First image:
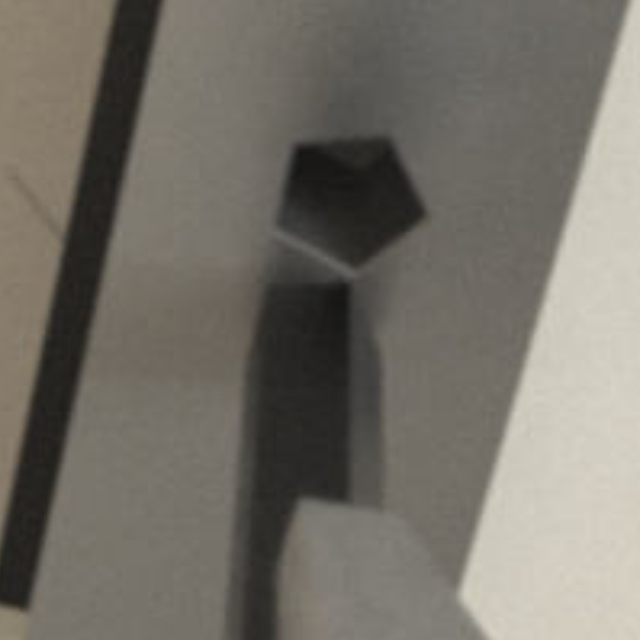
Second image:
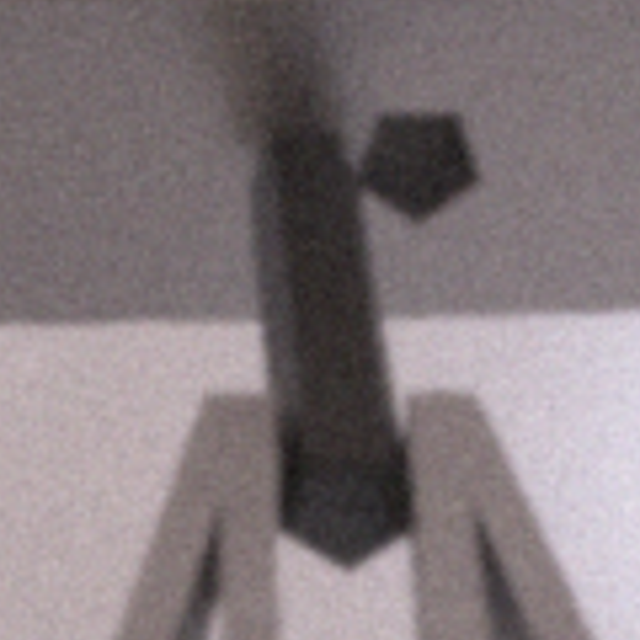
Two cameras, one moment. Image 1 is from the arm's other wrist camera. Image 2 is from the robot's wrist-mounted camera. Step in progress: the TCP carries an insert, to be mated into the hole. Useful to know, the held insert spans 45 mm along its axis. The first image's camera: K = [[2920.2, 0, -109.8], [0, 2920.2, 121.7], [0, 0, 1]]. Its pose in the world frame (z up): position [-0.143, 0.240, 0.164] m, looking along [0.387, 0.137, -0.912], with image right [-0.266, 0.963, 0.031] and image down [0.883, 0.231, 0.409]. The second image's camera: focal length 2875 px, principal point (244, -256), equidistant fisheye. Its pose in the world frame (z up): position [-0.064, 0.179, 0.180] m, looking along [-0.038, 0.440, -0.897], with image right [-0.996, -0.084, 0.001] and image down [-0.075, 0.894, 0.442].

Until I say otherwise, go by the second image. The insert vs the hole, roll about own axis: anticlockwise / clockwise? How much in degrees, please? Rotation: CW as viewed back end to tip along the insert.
1 degree clockwise

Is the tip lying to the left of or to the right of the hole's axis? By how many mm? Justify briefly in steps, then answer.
Tip at (304, 170), hole at (417, 163)
Gap along the axis ≈ 1.3 mm
Pushed straight in, it lands at (303, 163)
Its miss has a component of 113.3 px to the left
Scale that way ≈ 15.04 px/mm
Offset = 113.3 / 15.04 = 7.5 mm
Answer: 7.5 mm left

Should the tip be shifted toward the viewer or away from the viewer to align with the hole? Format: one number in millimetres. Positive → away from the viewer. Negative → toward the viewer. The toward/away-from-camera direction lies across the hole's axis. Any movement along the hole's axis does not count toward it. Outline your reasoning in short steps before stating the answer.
The second image: tip at (304, 170), hole at (417, 163)
The first image: tip at (312, 333), hole at (347, 201)
Let g be the gap along the axis, d the offset away from the second image's camera, and s the offset to the right in the second image
s ≈ -7.5 mm
In the second image it looks -0.5 mm out along the axis: 0.4 g + 0.92 d + 0.05 s = -0.5
In the first image it looks -1.6 mm across the axis (right is positive): 0.99 d + 0.11 s = -1.6
Solving: g = 1.5 mm, d = -0.8 mm
Answer: 0.8

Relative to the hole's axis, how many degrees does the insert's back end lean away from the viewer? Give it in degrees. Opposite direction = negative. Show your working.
Tip at (304, 170)
30 mm back along its center line: (332, 384)
If it were straight, that would be at (312, 380)
The difference has a component of 6.0 px away from the viewer
At about 15.57 px/mm, that's 6.0 / 15.57 = 0.4 mm
Its back end leans asin(0.4 / 30) = 1° that way, so its tip points toward the viewer
Answer: 1

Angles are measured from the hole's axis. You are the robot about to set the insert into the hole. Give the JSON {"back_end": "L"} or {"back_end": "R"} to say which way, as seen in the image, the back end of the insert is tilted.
{"back_end": "R"}

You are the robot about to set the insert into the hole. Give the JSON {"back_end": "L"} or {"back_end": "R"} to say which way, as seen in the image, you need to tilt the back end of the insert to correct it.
{"back_end": "L"}
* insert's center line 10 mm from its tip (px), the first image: (309, 412)
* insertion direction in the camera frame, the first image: [0.16, -0.37, 0.91]
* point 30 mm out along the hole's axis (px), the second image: (445, 370)
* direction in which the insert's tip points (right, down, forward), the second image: [-0.03, -0.27, 0.96]
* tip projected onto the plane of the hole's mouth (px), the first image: (312, 322)
